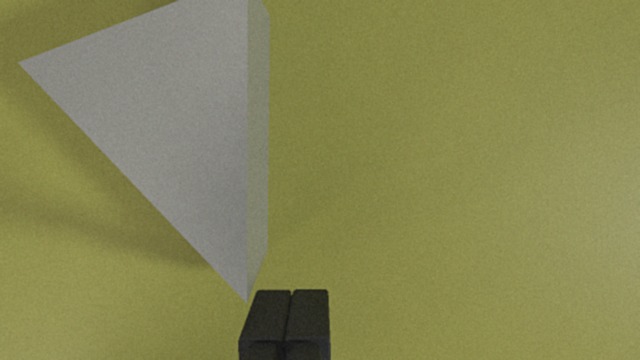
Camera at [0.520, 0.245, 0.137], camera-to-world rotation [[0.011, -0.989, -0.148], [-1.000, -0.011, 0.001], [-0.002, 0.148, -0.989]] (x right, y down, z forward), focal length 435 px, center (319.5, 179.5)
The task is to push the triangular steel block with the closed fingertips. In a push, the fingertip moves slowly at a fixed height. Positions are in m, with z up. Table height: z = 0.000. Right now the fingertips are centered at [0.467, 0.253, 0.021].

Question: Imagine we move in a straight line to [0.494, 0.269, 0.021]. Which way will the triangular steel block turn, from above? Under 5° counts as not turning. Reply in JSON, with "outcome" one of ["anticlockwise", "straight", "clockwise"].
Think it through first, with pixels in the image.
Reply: The push goes from [292, 301] to [230, 209].
In the image, it goes mostly up.
The center of mass is at [197, 119].
The push's line passes left of the center of mass.
Pushing up, left of the center of mass, turns it clockwise.
Answer: {"outcome": "clockwise"}

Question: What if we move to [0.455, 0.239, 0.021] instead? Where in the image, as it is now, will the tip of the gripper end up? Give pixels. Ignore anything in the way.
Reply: [338, 344]
